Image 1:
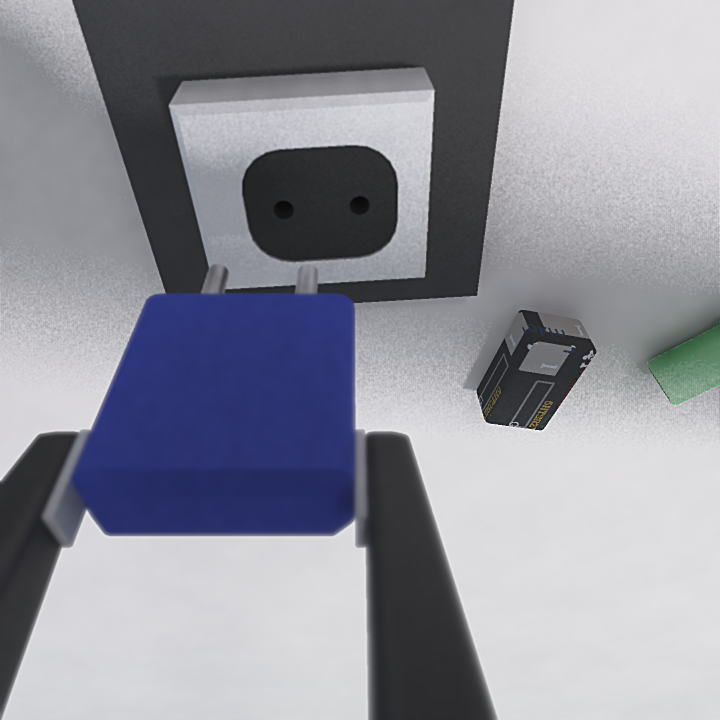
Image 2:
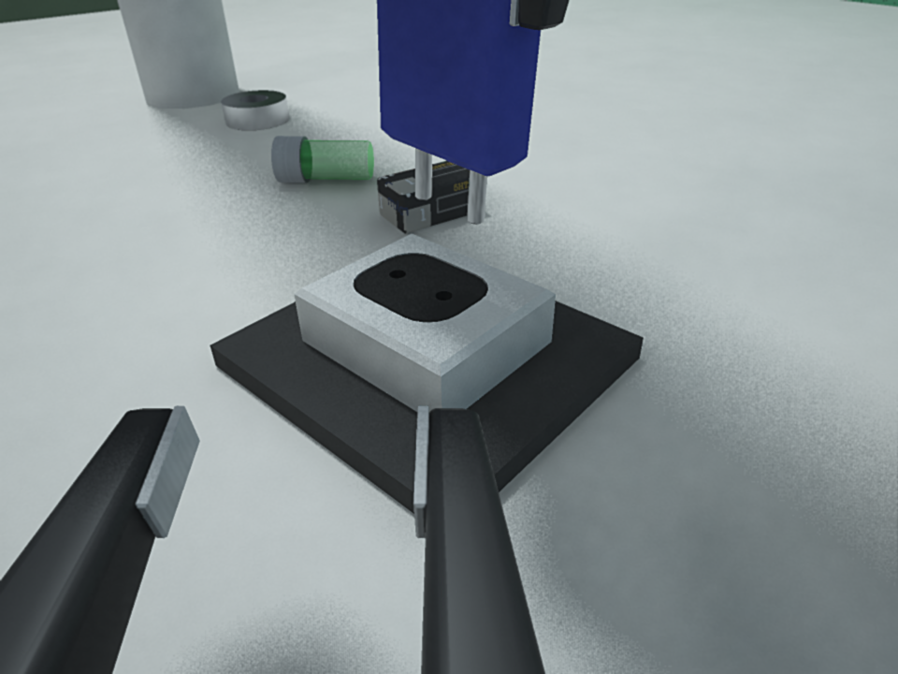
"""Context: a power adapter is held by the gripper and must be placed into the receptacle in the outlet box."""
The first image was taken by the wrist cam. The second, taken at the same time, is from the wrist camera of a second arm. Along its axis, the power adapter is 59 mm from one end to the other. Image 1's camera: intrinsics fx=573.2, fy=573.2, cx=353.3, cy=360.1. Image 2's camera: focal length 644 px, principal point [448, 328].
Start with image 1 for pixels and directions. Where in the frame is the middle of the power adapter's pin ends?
[263, 271]

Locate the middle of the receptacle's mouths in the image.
[321, 207]

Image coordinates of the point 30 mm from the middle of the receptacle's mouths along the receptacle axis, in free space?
[322, 274]

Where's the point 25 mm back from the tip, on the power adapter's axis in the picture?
[248, 350]

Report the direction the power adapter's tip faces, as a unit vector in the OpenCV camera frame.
[0.00, -0.69, 0.72]

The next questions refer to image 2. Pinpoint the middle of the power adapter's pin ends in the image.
[448, 209]

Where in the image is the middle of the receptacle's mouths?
[420, 284]

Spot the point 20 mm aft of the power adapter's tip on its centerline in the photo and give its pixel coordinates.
[451, 133]

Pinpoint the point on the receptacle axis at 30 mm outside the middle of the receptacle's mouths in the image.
[415, 189]

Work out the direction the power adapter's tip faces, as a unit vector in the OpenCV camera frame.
[-0.03, 0.81, 0.58]

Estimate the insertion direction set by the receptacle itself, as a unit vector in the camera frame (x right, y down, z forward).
[0.02, 0.82, 0.58]

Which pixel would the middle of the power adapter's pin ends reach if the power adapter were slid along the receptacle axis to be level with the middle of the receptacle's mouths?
[450, 299]

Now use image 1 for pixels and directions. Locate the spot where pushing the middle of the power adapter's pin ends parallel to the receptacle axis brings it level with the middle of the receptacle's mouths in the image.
[271, 209]

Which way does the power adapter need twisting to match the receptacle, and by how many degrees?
Counterclockwise, 2°

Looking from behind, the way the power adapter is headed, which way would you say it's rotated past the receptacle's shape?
Clockwise.

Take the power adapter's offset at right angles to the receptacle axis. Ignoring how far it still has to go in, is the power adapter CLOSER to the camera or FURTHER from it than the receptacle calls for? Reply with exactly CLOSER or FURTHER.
FURTHER

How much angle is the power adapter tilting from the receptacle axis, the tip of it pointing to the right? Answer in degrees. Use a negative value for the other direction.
2

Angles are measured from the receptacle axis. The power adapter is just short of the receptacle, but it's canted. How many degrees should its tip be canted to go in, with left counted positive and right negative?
+2°

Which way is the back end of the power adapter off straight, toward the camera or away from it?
Away from the camera, by 2°.

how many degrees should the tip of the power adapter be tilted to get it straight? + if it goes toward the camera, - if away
-2°

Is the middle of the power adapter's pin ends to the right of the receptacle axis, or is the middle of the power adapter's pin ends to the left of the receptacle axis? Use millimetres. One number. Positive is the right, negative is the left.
-12.4

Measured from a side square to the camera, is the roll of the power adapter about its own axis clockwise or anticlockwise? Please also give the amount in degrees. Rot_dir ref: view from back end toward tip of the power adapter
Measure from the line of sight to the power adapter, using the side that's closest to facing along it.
15° anticlockwise

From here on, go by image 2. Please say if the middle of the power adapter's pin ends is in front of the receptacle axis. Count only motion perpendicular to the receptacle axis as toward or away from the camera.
yes

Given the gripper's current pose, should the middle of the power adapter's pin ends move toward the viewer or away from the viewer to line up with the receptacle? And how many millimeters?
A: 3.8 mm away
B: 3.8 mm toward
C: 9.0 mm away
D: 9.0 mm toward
C

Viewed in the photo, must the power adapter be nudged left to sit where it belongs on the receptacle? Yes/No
Yes

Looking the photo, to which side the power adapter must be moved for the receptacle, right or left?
Left
